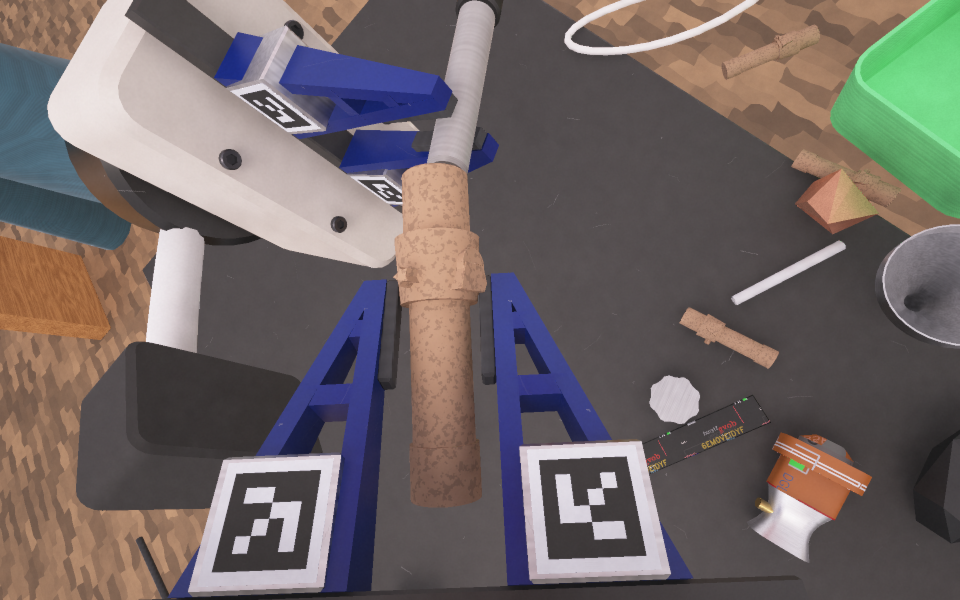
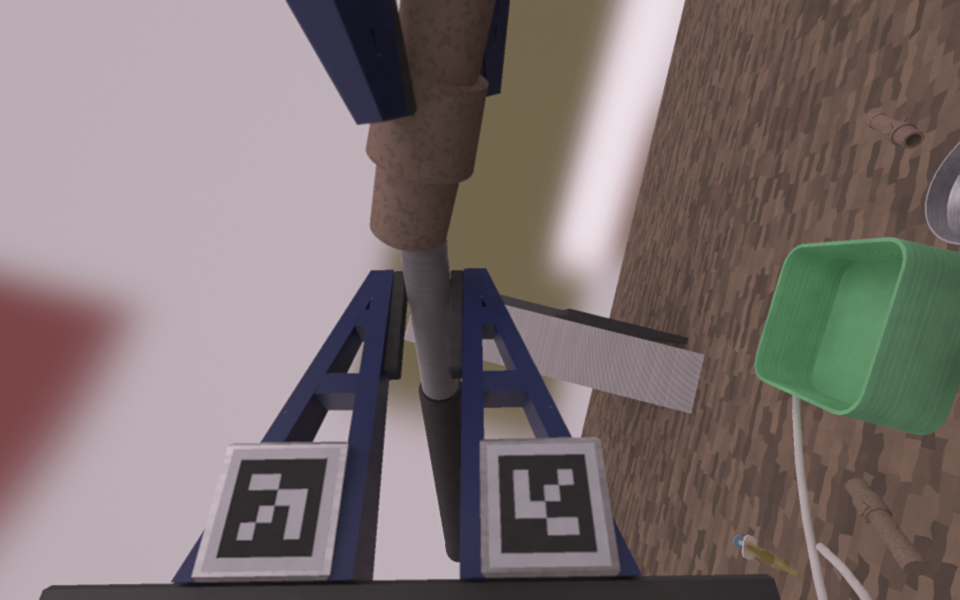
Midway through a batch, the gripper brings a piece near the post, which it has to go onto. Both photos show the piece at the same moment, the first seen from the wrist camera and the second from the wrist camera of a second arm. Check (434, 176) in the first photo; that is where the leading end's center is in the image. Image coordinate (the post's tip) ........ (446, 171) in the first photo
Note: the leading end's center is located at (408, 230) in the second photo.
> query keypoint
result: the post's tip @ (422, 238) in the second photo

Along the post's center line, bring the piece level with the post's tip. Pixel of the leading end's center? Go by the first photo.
(436, 166)
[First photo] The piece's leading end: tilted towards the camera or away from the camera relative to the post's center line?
towards
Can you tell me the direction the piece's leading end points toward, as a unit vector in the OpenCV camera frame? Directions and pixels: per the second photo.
[-0.24, 0.76, 0.61]
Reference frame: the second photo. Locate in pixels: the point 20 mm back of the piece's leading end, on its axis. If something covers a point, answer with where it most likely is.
(429, 110)
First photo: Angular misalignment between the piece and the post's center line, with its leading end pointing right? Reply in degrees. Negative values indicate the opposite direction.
-13
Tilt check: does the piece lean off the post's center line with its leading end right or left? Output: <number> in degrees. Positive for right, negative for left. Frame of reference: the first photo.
-13
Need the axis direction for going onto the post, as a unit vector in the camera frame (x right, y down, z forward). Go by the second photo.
[0.02, 0.73, 0.68]
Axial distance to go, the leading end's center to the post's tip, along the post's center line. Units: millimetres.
2 mm
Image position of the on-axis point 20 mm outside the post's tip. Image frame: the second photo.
(408, 123)
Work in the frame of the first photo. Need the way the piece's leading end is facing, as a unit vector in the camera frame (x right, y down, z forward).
[-0.05, -0.99, 0.14]
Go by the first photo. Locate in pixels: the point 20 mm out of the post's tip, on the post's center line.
(428, 262)
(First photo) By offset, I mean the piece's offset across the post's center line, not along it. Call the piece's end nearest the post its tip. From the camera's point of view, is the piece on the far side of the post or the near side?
The near side
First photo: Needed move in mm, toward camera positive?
-1 mm
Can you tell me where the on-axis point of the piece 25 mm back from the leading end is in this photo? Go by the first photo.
(439, 302)
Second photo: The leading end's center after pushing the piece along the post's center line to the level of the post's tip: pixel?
(410, 241)
